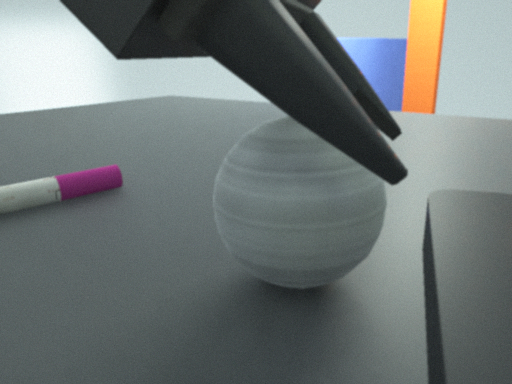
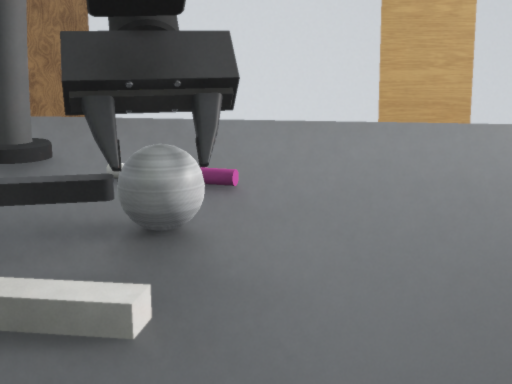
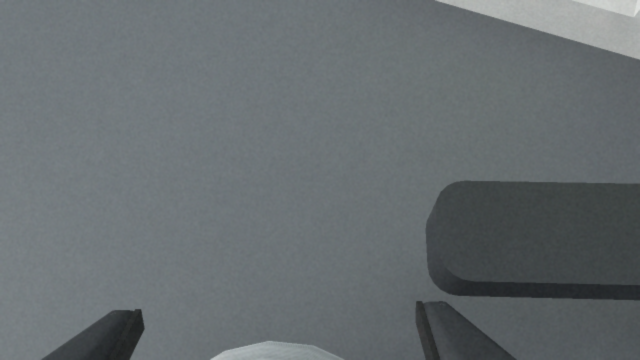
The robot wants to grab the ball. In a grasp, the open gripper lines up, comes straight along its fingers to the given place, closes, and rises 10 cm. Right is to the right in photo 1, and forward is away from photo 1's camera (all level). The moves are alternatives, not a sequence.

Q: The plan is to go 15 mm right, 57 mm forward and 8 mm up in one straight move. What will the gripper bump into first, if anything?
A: Nothing

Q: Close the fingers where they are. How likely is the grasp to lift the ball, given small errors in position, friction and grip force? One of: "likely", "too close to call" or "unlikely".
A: unlikely

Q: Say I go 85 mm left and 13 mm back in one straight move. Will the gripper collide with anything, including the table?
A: Yes.

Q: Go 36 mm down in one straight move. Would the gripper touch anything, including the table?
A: Yes

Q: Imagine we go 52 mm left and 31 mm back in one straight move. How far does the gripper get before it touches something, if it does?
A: About 16 mm
